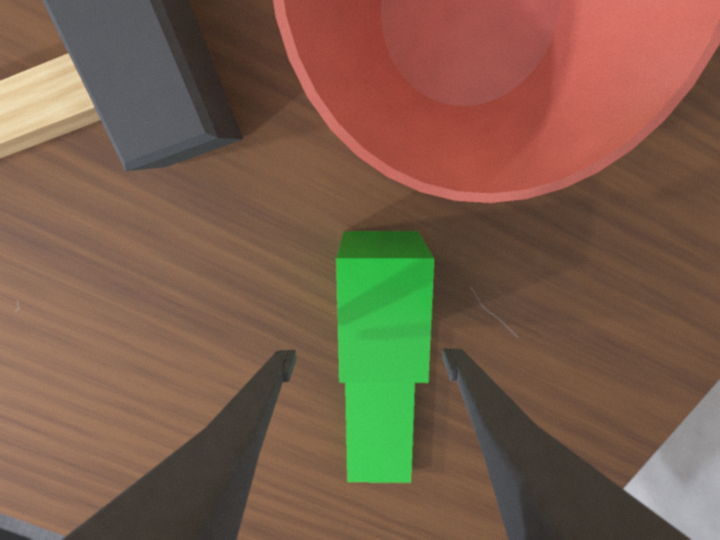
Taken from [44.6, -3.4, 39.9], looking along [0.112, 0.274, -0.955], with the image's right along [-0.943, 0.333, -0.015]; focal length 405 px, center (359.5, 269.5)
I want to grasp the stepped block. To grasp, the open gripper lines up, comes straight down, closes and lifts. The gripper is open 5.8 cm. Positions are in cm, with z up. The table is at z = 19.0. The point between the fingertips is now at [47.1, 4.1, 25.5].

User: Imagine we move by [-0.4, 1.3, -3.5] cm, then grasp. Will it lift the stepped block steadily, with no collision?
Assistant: Yes

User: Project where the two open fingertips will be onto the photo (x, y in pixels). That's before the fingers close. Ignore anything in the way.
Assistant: [326, 338] and [445, 336]

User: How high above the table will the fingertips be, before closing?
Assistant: 3.0 cm
